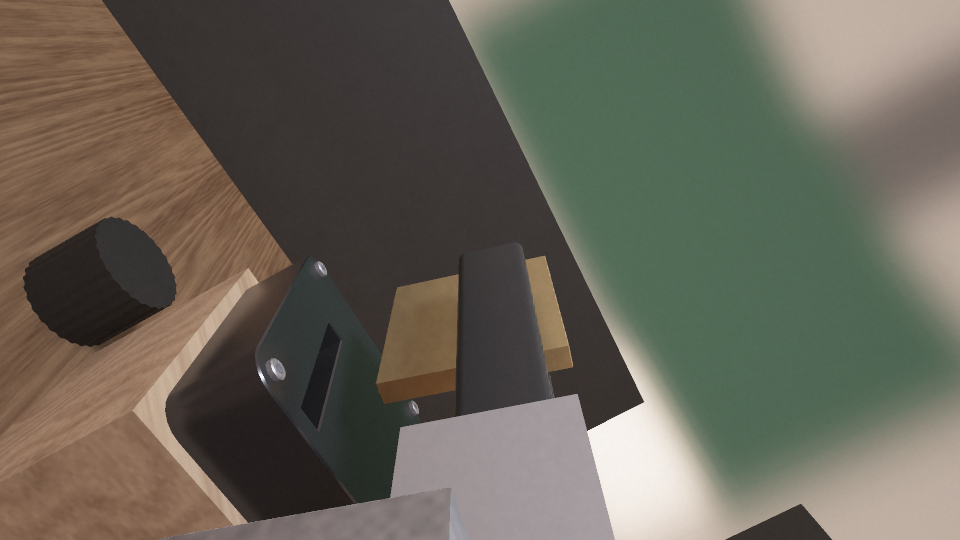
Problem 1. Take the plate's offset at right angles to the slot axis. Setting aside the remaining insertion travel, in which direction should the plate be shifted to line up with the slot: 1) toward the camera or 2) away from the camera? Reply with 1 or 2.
1

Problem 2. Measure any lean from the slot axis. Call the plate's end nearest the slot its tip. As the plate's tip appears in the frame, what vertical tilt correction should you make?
Tip tilted down

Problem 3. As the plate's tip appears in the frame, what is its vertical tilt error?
Tip tilted up

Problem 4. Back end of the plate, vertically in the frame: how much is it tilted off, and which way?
16°, down
